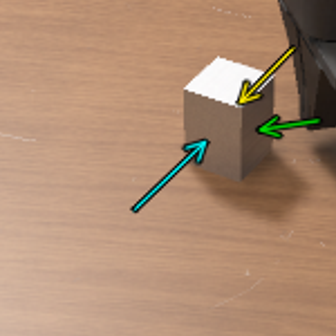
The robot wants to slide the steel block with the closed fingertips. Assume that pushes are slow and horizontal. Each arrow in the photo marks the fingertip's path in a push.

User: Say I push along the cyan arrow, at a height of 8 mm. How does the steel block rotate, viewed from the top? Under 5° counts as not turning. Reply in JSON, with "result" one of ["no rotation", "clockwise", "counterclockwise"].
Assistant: {"result": "clockwise"}
